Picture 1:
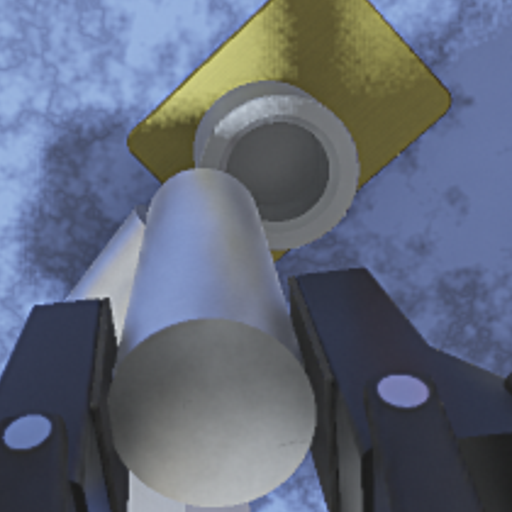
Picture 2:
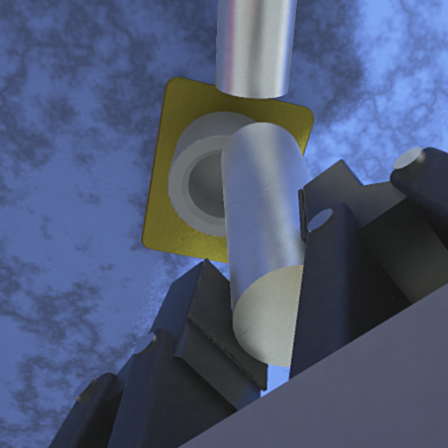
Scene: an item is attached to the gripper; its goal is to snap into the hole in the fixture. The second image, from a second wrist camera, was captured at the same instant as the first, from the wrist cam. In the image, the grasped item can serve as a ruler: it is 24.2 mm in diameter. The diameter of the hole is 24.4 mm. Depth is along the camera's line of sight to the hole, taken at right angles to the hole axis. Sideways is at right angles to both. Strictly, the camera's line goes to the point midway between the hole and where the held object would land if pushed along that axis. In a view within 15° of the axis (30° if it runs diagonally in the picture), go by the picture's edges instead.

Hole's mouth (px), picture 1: [279, 175]
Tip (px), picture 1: [202, 222]
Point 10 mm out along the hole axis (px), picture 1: [286, 187]
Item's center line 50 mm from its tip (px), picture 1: [206, 324]
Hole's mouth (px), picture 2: [224, 189]
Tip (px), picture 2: [261, 161]
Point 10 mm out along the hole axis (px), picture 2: [223, 203]
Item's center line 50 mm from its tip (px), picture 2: [281, 250]
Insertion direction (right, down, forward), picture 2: [-0.05, -0.52, 0.85]
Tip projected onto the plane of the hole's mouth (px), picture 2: [259, 144]
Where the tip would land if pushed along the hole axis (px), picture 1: [199, 203]
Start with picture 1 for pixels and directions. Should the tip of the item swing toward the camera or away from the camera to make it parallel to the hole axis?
Toward
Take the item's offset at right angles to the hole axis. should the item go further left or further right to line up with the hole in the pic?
further right
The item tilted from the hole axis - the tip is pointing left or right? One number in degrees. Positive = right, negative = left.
2
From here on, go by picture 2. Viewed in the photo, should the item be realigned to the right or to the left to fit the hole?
Left
